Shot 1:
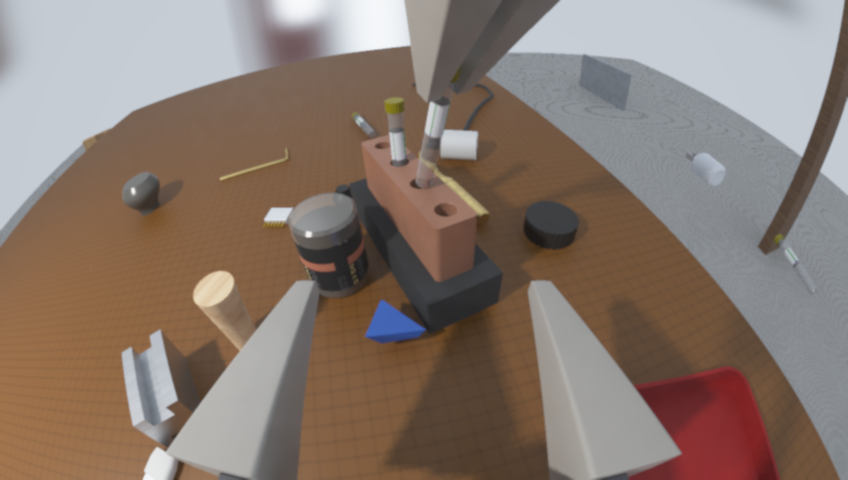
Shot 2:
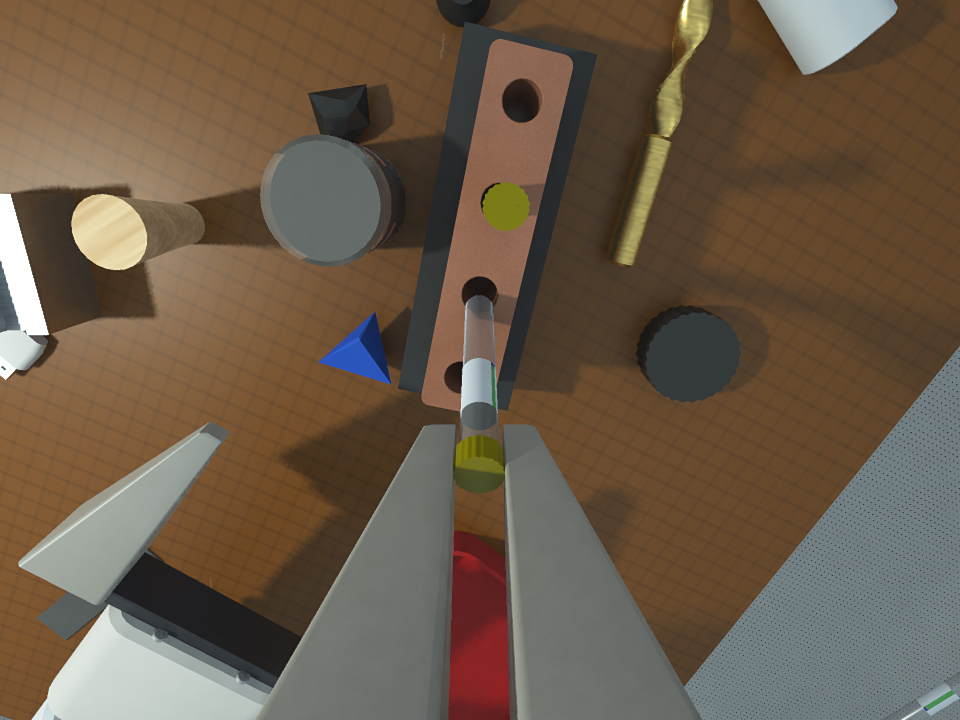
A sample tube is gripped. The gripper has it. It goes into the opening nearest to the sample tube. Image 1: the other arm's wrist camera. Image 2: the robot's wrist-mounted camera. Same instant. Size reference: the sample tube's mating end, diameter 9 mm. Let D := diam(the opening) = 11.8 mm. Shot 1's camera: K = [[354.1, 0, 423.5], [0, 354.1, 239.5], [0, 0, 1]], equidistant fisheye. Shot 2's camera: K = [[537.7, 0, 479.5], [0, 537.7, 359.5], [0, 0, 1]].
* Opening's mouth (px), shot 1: [420, 182]
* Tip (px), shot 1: [423, 183]
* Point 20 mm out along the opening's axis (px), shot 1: [418, 151]
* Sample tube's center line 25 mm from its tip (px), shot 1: [430, 149]
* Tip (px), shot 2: [479, 306]
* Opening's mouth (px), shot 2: [479, 294]
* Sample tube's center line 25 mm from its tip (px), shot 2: [479, 348]
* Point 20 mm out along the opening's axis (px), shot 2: [479, 307]
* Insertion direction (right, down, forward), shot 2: [0.00, -0.30, 0.95]
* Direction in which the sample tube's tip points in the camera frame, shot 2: [0.00, -0.57, 0.82]
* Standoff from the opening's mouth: 1.3 mm
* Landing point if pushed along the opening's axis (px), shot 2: [479, 305]
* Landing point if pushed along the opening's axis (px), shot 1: [423, 185]

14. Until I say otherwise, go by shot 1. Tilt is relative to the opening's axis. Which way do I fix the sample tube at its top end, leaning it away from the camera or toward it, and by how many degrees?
Away from the camera, 13.6°

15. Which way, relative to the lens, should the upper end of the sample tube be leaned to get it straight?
Away from the lens

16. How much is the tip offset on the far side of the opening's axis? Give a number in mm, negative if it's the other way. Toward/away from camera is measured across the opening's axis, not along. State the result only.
-3.0

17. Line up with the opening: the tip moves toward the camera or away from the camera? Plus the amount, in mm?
Away, 3.0 mm

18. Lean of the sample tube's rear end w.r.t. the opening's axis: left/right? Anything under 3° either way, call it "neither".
Right

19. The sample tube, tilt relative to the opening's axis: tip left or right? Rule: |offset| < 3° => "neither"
Left

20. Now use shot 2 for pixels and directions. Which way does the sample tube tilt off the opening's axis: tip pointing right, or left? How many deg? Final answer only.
Left, 0.1°

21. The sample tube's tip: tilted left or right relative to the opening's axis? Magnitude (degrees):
Left, 0.1°
